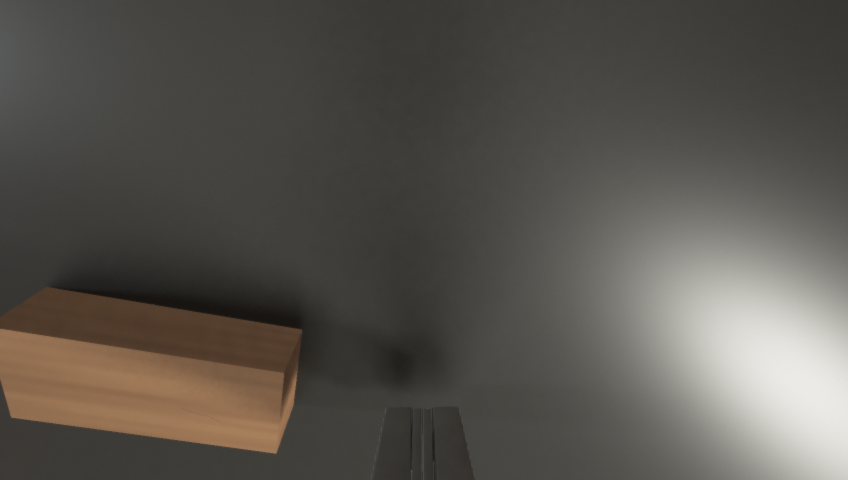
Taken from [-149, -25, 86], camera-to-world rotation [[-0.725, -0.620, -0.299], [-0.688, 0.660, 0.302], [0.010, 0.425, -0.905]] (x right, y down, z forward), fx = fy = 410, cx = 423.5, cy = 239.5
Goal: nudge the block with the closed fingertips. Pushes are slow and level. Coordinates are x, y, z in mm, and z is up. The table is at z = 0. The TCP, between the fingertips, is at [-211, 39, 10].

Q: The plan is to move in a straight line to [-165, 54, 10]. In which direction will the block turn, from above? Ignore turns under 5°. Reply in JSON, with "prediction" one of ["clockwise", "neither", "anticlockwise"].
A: {"prediction": "anticlockwise"}
